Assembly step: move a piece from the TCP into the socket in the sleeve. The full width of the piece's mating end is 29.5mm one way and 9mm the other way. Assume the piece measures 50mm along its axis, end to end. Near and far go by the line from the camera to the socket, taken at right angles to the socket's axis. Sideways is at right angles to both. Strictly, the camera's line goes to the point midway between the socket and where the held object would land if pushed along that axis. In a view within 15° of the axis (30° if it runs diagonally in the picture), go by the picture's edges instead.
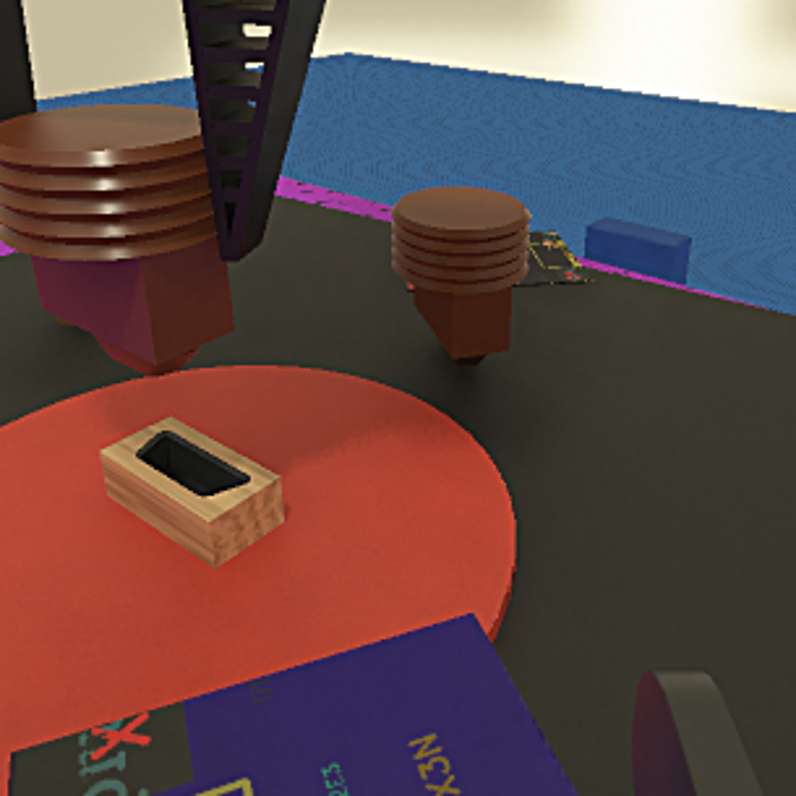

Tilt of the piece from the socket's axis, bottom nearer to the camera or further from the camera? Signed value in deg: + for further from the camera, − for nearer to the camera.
-0.3
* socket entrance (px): (187, 464)
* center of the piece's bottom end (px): (142, 361)
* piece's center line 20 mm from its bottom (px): (128, 273)
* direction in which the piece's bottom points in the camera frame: [0.00, 0.92, 0.39]
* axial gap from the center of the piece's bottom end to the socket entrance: 27 mm
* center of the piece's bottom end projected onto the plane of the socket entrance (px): (158, 467)
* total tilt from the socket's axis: 0.3 degrees
